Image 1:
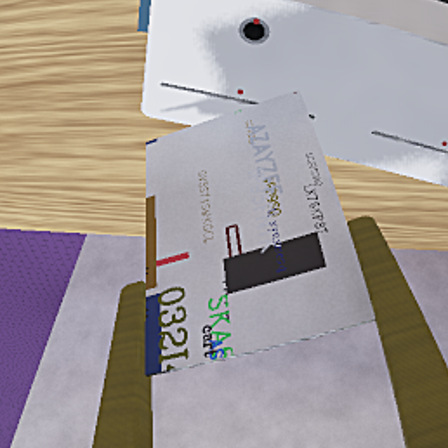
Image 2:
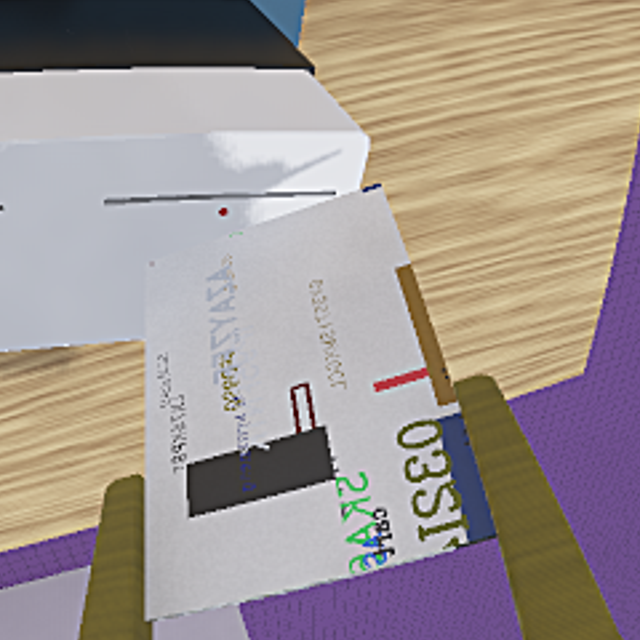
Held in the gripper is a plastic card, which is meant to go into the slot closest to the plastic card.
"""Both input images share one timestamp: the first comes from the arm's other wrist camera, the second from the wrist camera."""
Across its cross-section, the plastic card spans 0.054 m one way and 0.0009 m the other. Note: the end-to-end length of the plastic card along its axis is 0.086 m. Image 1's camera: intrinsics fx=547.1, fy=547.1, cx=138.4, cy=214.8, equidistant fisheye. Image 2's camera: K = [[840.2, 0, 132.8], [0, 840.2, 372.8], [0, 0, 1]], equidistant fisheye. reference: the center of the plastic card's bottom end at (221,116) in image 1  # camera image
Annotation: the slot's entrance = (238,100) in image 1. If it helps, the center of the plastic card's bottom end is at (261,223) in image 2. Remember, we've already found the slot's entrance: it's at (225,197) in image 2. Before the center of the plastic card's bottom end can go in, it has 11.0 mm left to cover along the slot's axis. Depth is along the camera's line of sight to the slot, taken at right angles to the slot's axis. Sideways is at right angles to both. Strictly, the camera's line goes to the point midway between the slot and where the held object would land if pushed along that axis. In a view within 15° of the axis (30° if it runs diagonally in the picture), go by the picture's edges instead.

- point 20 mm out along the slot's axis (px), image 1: (232,137)
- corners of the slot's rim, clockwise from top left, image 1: (163,83), (312,115), (311,118), (163,86)
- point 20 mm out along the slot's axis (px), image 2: (253,248)
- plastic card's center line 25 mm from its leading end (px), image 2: (274,301)
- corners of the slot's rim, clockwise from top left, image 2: (109,199), (332,191), (331,196), (109,205)
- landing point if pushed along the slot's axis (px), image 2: (245,197)
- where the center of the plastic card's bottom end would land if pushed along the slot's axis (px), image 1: (225,97)
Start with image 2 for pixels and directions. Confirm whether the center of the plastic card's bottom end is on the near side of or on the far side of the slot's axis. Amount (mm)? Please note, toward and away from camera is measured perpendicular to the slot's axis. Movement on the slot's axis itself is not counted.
2.7 mm to the far side
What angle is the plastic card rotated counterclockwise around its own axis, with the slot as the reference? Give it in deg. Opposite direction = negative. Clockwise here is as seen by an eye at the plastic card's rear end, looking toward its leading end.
29.5
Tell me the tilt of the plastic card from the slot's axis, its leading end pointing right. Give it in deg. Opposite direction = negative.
12.0
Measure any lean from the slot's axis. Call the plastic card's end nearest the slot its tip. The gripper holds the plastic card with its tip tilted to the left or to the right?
The tip is tilted to the right.
